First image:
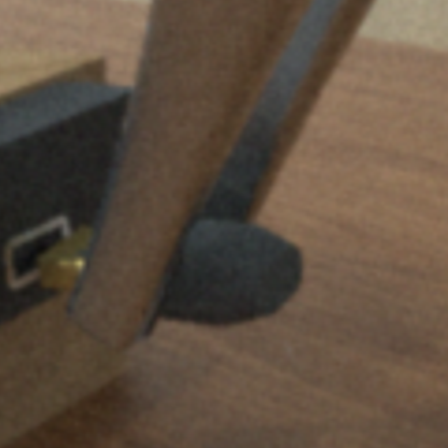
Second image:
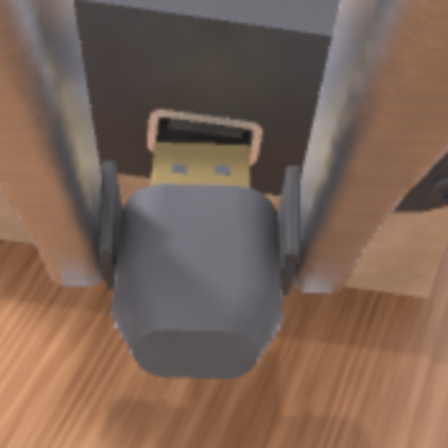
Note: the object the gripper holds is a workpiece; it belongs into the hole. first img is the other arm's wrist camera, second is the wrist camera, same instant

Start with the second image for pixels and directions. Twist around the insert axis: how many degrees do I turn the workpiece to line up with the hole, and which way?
5°, clockwise
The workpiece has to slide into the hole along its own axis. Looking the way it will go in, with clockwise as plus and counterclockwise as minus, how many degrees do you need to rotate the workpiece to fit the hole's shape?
+5°
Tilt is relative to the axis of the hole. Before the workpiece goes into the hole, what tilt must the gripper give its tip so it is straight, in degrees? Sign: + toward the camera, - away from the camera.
+2°
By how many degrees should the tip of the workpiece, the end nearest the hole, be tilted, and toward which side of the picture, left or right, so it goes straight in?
3° to the right
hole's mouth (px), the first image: (38, 252)
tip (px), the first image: (61, 256)
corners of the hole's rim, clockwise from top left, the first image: (9, 248), (63, 222), (65, 255), (13, 282)
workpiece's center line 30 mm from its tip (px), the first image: (248, 276)
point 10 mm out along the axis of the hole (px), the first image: (94, 261)
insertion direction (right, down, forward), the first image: [-0.78, -0.13, 0.61]
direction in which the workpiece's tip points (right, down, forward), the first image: [-0.81, -0.09, 0.58]
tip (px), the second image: (201, 157)
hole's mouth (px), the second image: (204, 138)
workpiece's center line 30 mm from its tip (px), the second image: (196, 321)
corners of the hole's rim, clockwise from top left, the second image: (157, 115), (254, 129), (248, 160), (154, 146)
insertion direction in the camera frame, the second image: [0.07, -0.68, 0.73]
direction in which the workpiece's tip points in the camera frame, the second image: [0.01, -0.66, 0.75]
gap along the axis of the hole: 4 mm
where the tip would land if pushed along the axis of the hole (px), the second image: (203, 138)
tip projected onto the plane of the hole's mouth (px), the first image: (38, 252)
